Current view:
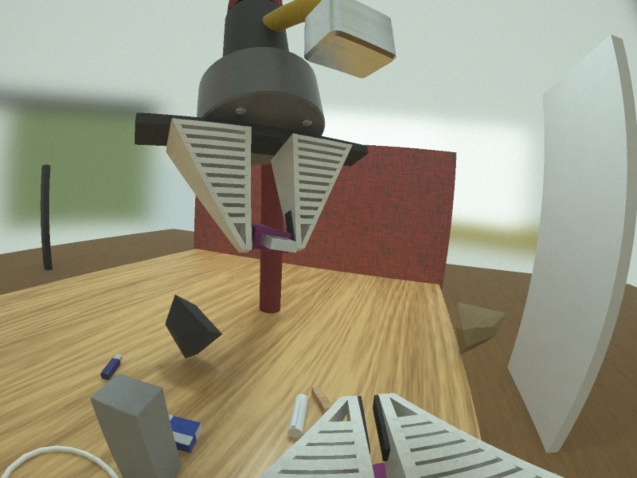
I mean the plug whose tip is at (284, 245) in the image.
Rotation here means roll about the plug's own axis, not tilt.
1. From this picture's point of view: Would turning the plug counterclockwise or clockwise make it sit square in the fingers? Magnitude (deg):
Counterclockwise, 9°
